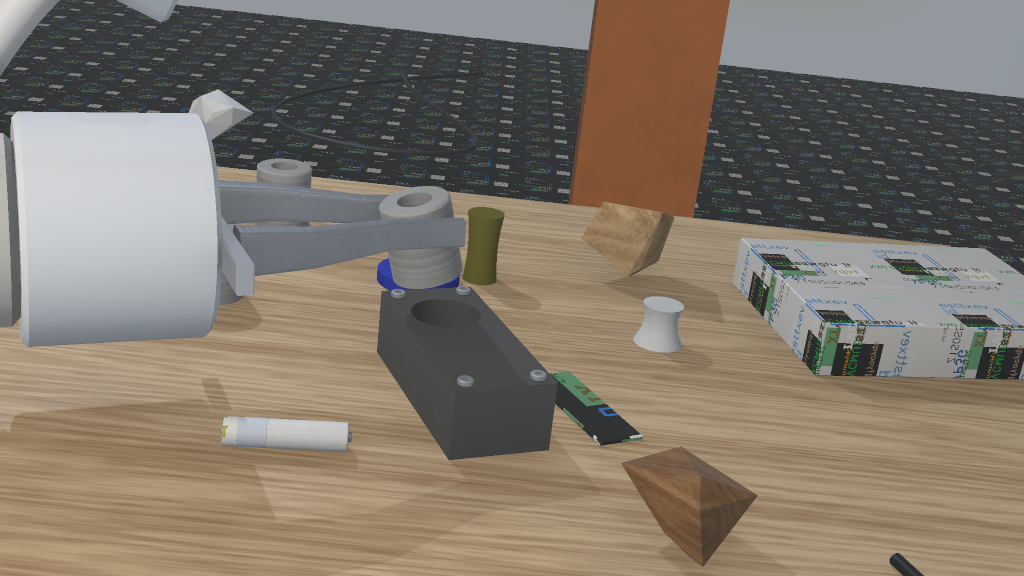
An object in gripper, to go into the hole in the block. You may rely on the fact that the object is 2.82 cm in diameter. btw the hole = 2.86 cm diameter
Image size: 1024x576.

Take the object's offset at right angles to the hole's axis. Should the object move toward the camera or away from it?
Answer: toward
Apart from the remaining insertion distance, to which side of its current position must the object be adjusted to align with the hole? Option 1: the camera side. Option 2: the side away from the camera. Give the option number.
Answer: 1
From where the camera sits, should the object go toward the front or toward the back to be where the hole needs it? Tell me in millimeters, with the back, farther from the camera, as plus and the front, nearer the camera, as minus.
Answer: -2.1 mm
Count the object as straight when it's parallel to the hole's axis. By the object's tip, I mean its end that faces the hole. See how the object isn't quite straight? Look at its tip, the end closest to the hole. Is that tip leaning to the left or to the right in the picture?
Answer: Right
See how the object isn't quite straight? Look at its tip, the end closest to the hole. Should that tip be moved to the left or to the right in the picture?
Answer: Left
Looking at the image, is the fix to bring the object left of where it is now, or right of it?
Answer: The fix is to bring it right.
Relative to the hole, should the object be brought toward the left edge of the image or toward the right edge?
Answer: It should be brought toward the right edge.
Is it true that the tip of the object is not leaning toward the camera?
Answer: Yes
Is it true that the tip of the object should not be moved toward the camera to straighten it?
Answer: No
